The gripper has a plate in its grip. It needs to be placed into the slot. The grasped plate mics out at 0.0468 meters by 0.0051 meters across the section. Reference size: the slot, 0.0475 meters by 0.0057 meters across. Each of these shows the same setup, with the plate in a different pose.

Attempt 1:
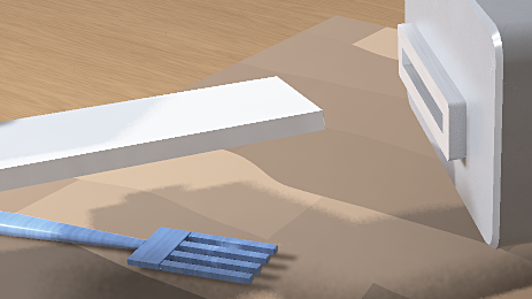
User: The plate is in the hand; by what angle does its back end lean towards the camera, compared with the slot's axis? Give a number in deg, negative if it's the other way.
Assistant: 7

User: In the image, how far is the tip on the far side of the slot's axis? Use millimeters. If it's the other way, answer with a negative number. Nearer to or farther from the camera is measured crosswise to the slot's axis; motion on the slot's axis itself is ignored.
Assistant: 3.5

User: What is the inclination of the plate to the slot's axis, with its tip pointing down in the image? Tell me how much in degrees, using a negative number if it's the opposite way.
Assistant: -4

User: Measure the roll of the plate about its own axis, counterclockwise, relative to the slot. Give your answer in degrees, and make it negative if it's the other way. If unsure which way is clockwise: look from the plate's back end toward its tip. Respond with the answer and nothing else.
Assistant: 12
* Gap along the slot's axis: 32.4 mm

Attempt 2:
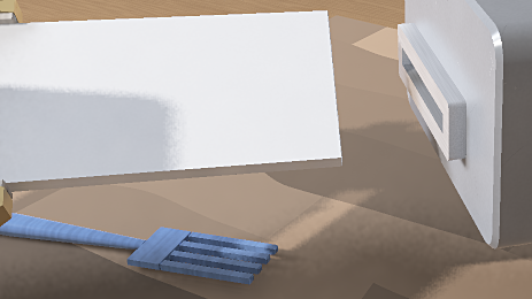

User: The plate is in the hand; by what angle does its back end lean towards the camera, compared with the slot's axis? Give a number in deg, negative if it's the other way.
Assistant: -6

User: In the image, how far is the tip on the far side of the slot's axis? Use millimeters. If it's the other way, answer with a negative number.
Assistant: 6.3

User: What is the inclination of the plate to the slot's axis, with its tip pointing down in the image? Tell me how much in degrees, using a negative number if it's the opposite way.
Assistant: 2

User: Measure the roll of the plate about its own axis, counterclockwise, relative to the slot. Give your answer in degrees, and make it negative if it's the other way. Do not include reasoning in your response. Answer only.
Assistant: -35
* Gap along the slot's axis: 22.4 mm

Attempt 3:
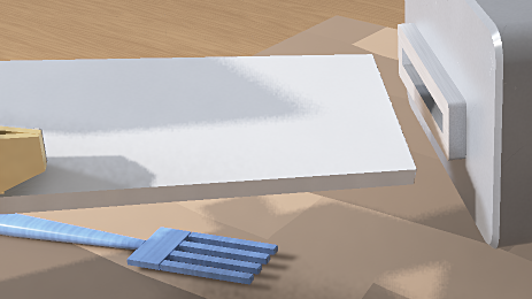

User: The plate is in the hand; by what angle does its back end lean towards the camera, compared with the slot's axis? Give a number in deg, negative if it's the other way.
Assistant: 5

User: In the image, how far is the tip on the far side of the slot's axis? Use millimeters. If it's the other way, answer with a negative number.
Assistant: -14.1

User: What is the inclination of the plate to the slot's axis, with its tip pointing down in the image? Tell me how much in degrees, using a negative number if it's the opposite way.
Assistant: 4

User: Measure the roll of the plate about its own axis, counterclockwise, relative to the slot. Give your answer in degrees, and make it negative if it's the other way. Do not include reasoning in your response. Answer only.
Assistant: -15
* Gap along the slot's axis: 11.4 mm

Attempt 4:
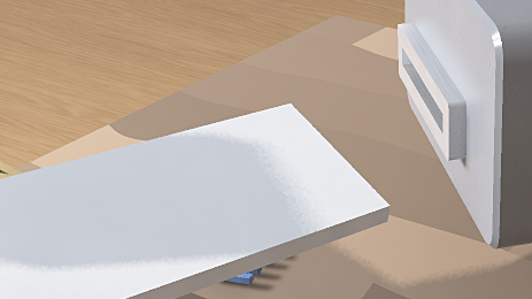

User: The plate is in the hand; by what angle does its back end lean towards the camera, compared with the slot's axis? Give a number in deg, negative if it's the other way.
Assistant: 20

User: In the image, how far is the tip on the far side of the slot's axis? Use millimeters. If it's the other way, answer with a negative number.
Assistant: -16.9

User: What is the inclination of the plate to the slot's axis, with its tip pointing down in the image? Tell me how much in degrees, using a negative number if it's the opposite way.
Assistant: -9

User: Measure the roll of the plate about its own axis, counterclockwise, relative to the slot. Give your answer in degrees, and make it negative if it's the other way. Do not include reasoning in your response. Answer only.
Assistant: -12
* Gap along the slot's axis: 26.9 mm

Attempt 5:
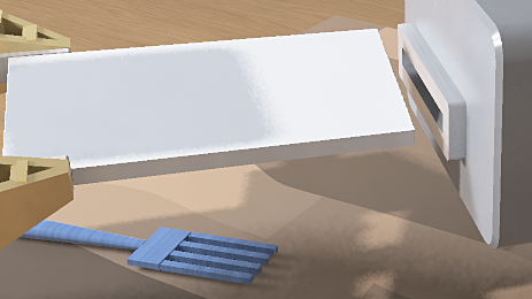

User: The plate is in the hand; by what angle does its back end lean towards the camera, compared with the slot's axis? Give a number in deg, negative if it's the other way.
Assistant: 0

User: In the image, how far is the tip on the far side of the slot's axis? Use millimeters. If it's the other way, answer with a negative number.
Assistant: -2.3

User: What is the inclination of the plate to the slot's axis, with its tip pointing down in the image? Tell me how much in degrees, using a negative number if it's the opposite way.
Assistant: 0

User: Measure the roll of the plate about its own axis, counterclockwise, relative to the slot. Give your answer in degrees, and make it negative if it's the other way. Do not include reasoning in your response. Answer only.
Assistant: -13
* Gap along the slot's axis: 7.5 mm

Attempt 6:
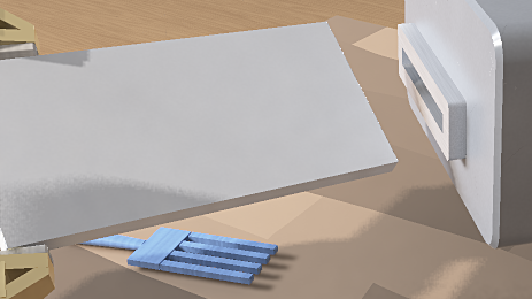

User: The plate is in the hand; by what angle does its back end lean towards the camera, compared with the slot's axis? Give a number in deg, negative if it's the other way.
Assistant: 20

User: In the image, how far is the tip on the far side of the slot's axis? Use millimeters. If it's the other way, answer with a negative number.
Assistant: 0.1

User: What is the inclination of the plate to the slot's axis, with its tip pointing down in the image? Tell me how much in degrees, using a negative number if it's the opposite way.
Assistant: -4

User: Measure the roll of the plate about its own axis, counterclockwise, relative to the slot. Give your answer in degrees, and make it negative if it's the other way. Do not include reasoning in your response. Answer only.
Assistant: -33
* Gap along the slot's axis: 17.1 mm

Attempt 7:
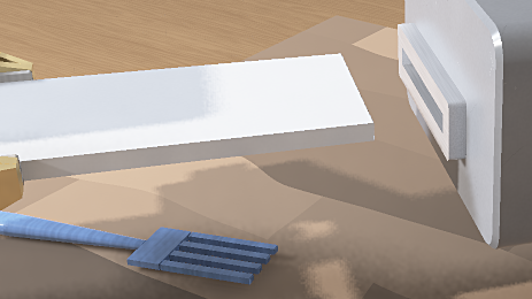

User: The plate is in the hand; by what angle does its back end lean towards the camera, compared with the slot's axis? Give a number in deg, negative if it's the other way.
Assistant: 0

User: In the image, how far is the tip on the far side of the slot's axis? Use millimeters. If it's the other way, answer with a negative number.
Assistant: 0.0

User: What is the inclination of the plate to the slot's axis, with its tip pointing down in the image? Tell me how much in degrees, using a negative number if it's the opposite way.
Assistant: 0

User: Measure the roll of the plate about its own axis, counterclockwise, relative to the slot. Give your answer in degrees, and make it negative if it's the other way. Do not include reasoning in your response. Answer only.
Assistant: 0
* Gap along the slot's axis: 17.7 mm
